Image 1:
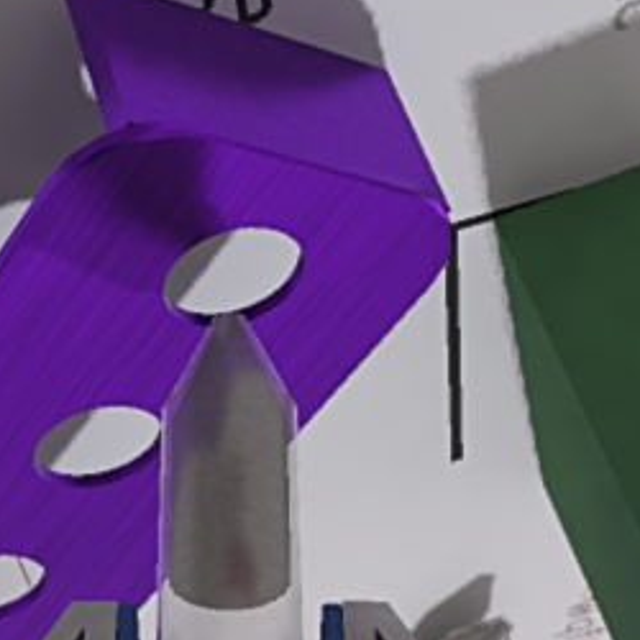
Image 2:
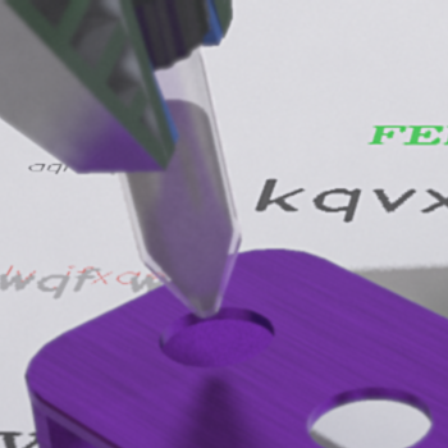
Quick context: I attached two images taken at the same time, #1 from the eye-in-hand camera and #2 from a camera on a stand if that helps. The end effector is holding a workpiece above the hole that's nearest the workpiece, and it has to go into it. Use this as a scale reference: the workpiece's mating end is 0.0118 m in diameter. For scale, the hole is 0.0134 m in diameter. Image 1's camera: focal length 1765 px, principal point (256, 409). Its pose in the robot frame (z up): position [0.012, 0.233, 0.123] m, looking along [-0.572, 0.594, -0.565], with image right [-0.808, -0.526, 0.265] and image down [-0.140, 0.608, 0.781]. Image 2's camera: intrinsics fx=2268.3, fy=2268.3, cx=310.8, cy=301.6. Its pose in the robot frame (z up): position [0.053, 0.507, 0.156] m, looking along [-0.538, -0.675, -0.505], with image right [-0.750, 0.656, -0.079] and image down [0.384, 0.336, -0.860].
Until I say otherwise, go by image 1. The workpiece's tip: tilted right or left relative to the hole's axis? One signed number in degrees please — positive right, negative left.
15

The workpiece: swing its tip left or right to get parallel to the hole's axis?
Left

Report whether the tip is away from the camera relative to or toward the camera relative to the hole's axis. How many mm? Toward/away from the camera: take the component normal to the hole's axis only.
0.6 mm toward
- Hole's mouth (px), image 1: (234, 279)
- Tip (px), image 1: (229, 321)
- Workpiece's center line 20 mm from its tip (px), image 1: (229, 508)
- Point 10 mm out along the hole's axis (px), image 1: (263, 362)
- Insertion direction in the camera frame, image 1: [-0.26, -0.78, 0.57]
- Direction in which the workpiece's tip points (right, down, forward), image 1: [-0.01, -0.82, 0.58]
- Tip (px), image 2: (206, 308)
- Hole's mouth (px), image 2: (216, 336)
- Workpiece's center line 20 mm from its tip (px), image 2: (175, 178)
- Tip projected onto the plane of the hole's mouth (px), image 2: (210, 344)
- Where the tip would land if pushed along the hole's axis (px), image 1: (216, 281)
